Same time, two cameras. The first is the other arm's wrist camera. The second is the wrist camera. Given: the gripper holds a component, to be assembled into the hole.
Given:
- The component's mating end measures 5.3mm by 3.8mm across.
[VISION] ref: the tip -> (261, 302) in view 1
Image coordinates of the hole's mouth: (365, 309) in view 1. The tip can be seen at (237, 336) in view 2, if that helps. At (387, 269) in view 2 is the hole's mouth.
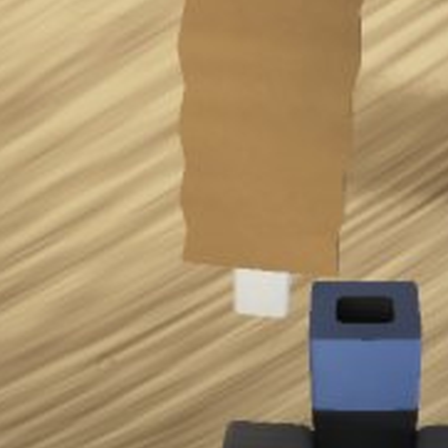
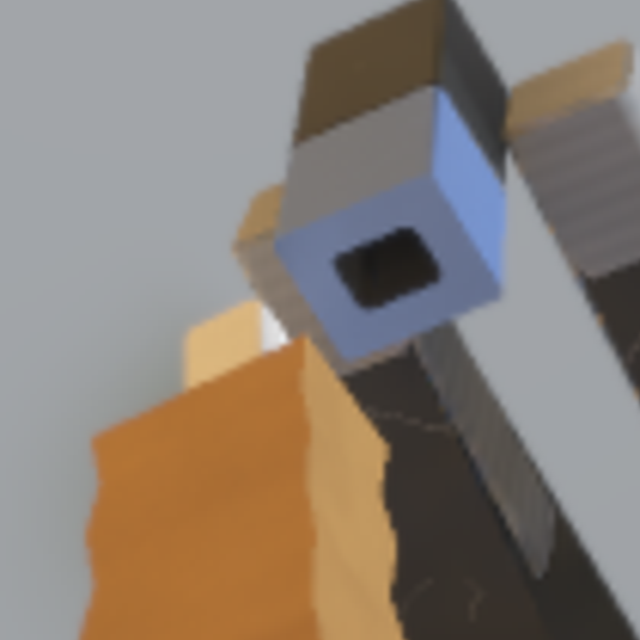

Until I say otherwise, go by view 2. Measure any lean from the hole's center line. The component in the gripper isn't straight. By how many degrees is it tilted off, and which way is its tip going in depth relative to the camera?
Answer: 2°, tip toward the camera

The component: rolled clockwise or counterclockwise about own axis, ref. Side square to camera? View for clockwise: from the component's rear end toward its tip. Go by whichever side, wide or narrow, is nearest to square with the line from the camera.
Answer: Counterclockwise

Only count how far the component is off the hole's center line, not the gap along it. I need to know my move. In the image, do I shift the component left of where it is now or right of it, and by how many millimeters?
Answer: Right of it, 8.2 mm

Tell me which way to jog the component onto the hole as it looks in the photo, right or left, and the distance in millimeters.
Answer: Right, 8.2 millimeters

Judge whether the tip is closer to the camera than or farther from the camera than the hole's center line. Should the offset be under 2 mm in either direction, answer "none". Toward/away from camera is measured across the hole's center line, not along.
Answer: Farther

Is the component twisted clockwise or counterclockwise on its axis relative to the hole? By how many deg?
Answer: 0°

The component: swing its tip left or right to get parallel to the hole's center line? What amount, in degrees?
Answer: 8° right

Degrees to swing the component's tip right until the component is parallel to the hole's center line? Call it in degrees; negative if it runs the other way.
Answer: 8
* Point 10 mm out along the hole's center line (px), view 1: (365, 230)
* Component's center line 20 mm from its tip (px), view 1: (267, 146)
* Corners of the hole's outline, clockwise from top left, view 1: (336, 296), (393, 296), (395, 323), (335, 323)
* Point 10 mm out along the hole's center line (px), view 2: (376, 372)
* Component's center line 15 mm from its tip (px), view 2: (240, 514)
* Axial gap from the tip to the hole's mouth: 0.5 mm
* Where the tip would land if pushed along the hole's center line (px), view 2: (238, 330)
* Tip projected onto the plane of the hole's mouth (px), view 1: (262, 306)

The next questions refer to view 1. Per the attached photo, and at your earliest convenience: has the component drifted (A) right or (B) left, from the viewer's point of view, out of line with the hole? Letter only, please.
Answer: B

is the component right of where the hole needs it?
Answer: no

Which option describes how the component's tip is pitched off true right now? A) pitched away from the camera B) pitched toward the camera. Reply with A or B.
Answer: A

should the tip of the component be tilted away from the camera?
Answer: no
